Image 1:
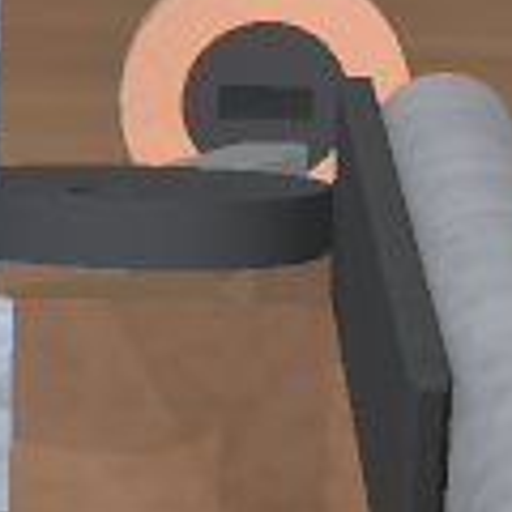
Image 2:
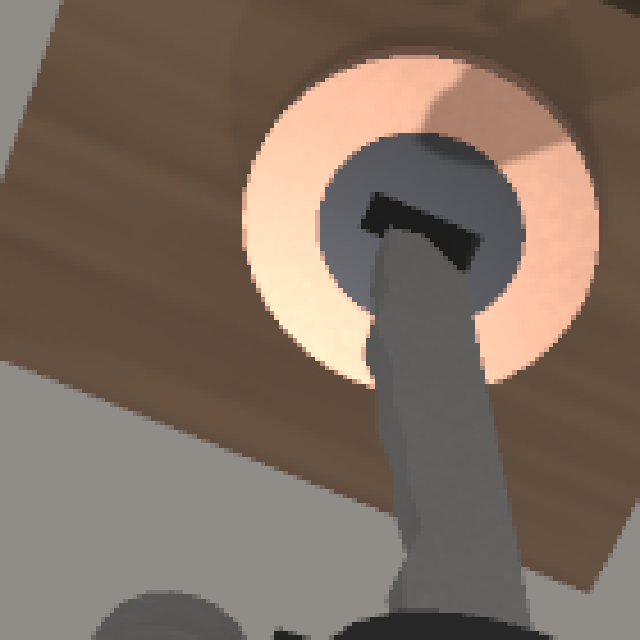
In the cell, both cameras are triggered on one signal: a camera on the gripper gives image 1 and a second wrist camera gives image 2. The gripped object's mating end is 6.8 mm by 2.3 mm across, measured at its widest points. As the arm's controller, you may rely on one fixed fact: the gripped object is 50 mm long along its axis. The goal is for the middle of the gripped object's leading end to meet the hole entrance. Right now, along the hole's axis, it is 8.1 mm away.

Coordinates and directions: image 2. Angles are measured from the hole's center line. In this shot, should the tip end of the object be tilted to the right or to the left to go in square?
It should be tilted to the right.
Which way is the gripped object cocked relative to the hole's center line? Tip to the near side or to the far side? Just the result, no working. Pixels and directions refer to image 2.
near side
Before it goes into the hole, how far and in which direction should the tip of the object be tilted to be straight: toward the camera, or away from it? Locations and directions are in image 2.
17° away from the camera
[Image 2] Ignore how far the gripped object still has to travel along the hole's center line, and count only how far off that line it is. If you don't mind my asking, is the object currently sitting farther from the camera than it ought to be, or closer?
closer
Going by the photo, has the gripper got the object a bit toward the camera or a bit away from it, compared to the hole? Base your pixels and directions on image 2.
A bit toward the camera, 2 mm.
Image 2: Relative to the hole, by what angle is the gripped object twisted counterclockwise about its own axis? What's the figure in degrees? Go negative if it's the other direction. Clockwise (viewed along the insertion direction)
+2
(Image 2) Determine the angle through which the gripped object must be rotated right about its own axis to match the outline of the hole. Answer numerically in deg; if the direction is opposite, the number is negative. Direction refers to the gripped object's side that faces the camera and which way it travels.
+2
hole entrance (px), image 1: (266, 103)
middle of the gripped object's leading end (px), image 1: (293, 159)
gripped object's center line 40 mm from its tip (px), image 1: (139, 212)
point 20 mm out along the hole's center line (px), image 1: (287, 193)
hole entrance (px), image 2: (421, 232)
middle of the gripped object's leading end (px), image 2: (398, 245)
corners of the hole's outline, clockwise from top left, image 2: (374, 190), (483, 236), (466, 273), (358, 227)
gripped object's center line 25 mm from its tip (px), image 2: (448, 562)
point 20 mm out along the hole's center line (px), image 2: (392, 359)
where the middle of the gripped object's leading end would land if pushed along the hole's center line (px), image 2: (409, 199)
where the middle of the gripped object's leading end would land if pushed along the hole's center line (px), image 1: (284, 124)
